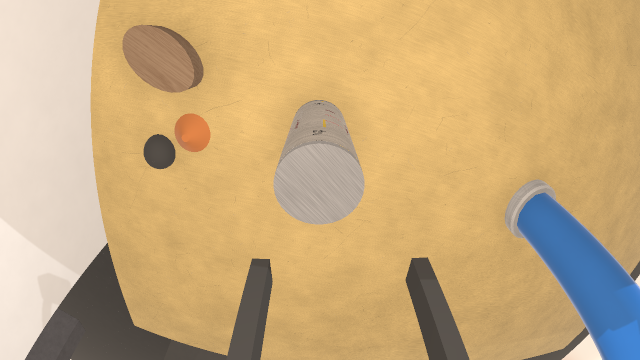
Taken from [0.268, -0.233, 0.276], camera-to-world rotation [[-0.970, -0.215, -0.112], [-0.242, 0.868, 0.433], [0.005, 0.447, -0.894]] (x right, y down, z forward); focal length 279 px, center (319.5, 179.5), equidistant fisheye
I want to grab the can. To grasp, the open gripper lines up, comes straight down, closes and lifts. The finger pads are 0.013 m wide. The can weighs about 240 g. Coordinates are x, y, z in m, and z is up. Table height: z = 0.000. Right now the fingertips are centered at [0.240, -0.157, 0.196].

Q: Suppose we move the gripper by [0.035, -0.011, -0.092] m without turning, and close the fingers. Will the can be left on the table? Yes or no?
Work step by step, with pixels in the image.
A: Open fingertips: [244, 146] and [327, 146]
Their height above the table: 0.104 m
Way in: a finger hits the can at [340, 174].
Answer: Yes

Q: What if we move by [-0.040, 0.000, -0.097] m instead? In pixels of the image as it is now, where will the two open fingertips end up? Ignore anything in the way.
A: [346, 181] and [420, 182]

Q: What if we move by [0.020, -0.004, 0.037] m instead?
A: [196, 329] and [384, 337]

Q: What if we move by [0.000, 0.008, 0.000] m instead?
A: [268, 283] and [400, 282]

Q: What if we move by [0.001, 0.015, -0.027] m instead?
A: [272, 253] and [382, 253]
